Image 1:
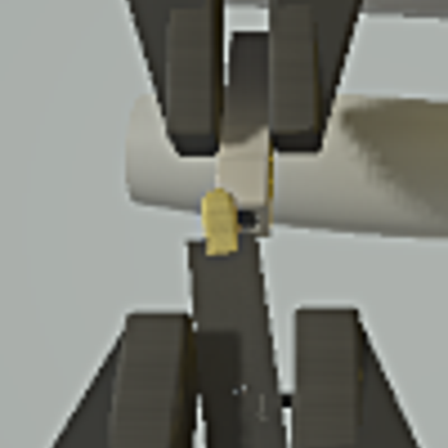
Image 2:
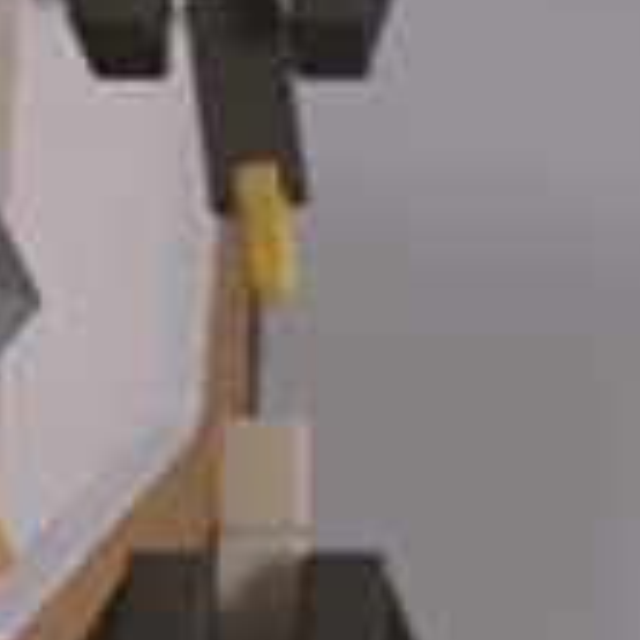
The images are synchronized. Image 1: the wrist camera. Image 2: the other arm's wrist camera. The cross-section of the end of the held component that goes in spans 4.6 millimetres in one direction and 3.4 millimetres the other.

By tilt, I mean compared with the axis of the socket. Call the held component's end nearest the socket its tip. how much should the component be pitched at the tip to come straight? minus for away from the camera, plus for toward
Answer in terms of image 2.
-4°
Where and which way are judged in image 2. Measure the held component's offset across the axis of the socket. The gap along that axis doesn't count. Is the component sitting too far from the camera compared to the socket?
No
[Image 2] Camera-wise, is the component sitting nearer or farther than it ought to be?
nearer
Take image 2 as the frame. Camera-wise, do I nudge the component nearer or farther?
farther
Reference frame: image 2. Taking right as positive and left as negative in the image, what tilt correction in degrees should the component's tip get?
-8°
